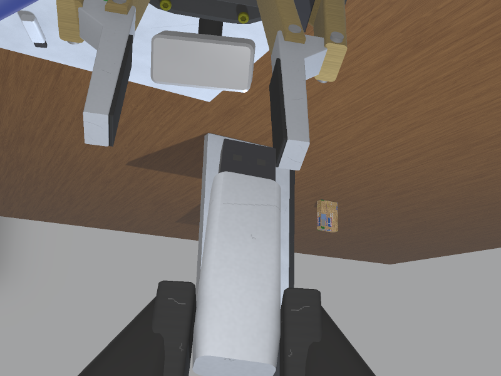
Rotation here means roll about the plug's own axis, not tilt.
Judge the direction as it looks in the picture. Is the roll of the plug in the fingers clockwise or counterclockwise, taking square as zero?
Clockwise
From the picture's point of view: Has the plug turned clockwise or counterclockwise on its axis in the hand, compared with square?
Clockwise
